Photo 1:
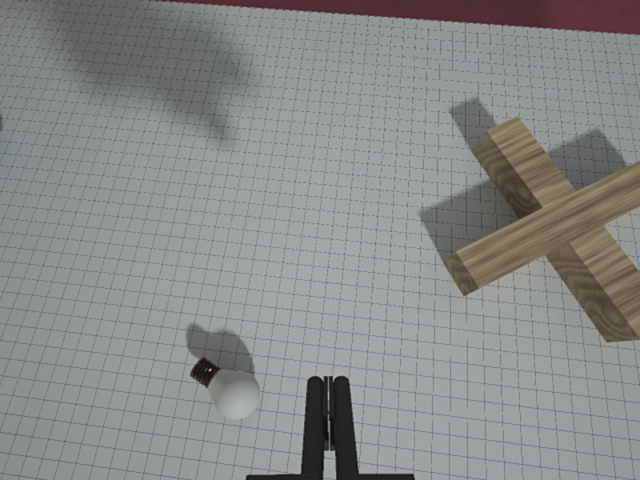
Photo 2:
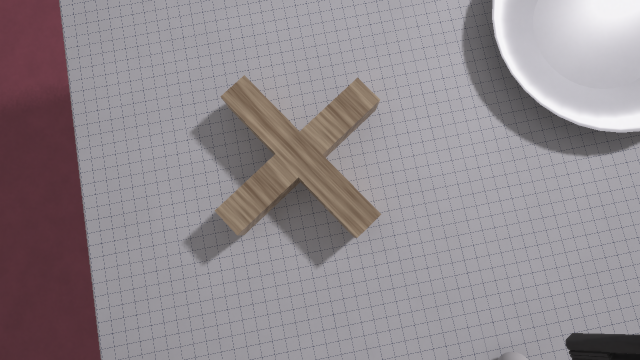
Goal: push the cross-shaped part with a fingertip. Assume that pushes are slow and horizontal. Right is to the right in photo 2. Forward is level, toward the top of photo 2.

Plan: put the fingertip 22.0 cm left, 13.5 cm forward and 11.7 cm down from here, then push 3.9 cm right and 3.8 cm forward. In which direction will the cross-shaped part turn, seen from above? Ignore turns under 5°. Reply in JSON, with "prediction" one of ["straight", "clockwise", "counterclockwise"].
{"prediction": "clockwise"}
